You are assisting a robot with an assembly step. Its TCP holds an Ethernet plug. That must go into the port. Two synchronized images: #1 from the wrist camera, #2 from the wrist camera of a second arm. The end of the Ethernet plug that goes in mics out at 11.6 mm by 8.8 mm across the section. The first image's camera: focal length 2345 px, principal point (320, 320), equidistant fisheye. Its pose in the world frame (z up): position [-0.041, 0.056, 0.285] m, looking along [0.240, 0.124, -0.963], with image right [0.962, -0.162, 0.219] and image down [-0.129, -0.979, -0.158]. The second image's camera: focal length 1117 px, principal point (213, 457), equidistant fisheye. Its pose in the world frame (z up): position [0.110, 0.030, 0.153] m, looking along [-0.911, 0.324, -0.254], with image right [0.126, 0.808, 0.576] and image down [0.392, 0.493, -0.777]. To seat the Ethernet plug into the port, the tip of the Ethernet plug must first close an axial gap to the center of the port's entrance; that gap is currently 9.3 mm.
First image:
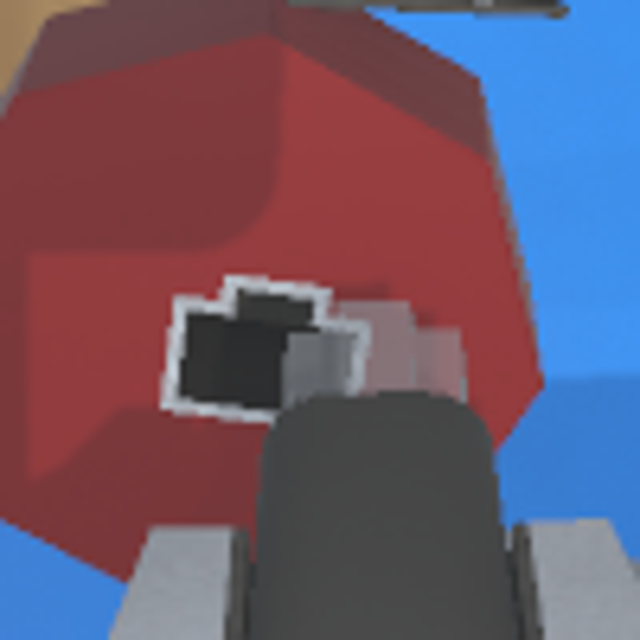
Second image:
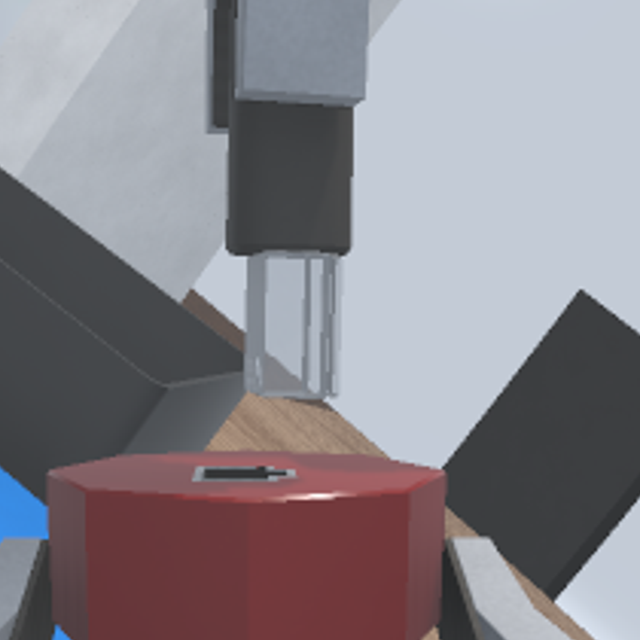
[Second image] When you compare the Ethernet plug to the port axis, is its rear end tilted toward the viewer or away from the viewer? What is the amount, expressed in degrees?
toward, 1°
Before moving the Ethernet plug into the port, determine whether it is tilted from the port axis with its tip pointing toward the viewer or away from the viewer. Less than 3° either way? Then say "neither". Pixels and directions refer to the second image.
neither
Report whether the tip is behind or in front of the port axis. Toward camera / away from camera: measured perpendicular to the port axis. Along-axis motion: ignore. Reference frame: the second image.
in front
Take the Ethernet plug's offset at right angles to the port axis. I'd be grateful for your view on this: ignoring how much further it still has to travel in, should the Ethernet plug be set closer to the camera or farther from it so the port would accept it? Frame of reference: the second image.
farther
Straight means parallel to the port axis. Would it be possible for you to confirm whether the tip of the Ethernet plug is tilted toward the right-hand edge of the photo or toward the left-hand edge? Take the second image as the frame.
It is tilted toward the left-hand edge.
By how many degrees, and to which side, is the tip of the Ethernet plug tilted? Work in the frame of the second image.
2° to the left
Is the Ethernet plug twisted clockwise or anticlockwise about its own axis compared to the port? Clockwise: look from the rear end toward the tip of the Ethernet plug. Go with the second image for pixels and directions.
anticlockwise
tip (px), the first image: (374, 374)
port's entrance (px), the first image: (265, 366)
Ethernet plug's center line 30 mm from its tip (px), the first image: (381, 601)
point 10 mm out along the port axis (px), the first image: (259, 431)
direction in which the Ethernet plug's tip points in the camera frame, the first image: [0.01, -0.41, 0.91]
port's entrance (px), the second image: (235, 473)
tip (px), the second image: (283, 394)
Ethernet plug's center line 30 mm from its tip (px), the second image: (289, 116)
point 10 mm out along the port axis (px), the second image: (235, 385)
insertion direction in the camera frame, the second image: [0.00, 0.99, 0.11]
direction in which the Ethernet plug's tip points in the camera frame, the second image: [-0.02, 0.99, 0.12]
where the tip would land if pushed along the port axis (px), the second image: (283, 481)
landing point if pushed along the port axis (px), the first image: (374, 315)
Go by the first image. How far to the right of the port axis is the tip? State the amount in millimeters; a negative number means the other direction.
7.7
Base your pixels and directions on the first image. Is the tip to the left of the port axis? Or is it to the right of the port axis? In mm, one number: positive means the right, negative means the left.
7.7
